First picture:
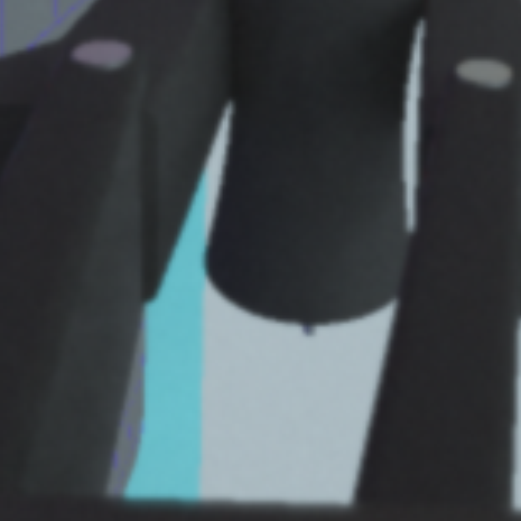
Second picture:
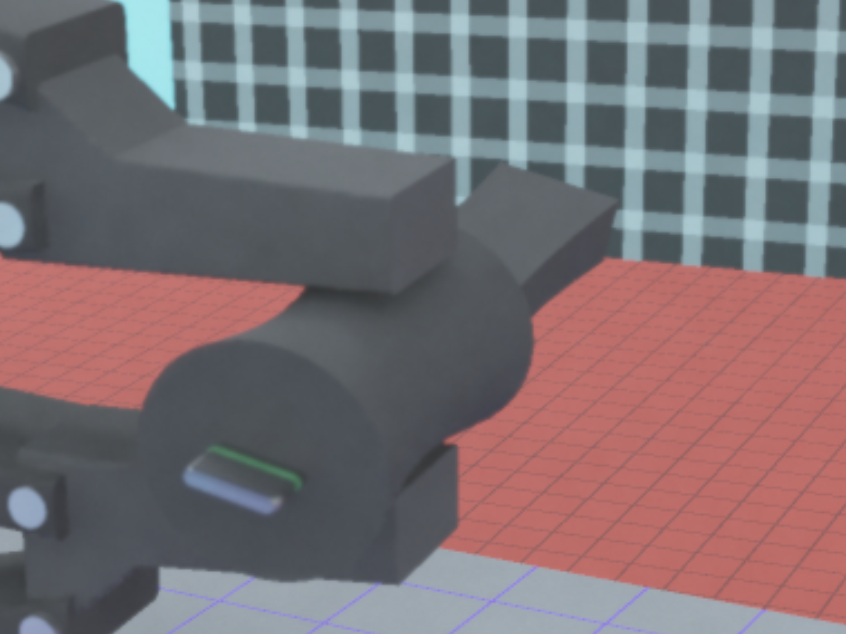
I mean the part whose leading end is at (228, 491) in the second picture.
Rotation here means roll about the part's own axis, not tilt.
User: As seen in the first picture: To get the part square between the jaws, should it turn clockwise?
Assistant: yes
